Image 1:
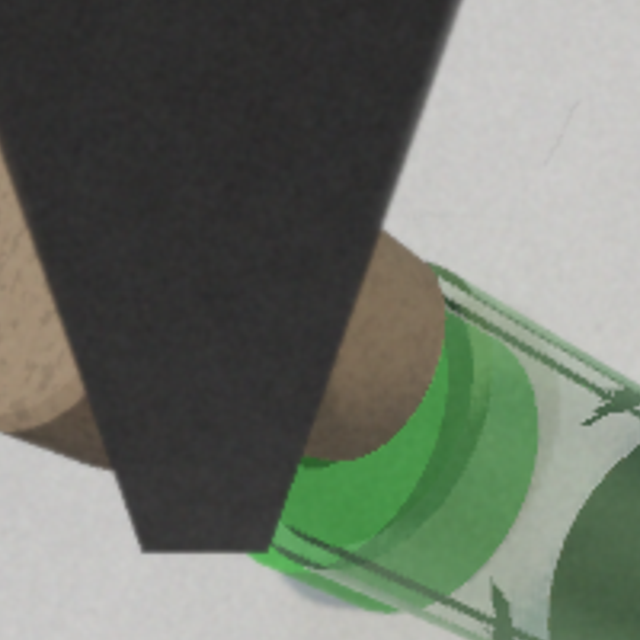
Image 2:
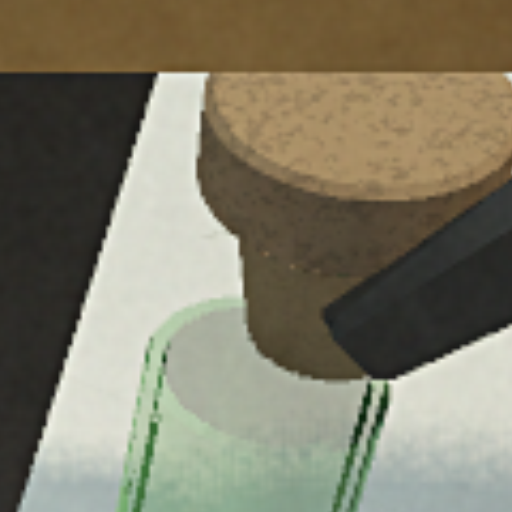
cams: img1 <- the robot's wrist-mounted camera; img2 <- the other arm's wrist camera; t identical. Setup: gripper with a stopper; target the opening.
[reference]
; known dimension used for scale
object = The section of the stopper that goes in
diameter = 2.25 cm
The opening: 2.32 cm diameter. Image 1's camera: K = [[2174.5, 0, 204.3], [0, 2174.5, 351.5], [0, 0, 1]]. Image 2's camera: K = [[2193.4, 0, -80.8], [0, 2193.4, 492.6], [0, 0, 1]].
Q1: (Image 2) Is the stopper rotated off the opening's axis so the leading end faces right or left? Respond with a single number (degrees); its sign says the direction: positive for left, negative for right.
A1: -4.5
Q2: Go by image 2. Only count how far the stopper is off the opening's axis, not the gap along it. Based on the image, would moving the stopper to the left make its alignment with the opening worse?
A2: No
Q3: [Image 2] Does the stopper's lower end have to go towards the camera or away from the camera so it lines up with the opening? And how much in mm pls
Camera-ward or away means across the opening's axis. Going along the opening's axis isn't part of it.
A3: towards, 2.7 mm
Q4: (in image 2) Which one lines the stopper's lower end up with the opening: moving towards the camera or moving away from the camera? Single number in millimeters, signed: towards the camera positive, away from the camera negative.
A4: 2.7
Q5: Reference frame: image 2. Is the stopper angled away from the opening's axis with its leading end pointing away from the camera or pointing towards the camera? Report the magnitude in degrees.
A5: away, 2.5°
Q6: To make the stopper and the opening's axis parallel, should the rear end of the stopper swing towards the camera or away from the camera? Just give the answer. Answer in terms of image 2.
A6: away
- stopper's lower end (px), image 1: (366, 355)
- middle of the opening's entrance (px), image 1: (362, 411)
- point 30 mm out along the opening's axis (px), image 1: (92, 270)
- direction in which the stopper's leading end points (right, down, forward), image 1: [0.77, 0.33, 0.55]
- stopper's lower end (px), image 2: (327, 327)
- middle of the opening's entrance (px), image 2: (267, 374)
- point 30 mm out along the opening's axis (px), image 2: (322, 149)
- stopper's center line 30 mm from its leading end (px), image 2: (363, 97)
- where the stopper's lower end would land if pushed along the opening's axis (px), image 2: (316, 369)
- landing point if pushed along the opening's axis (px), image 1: (416, 382)
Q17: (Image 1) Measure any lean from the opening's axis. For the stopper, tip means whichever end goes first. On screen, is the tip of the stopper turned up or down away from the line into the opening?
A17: up
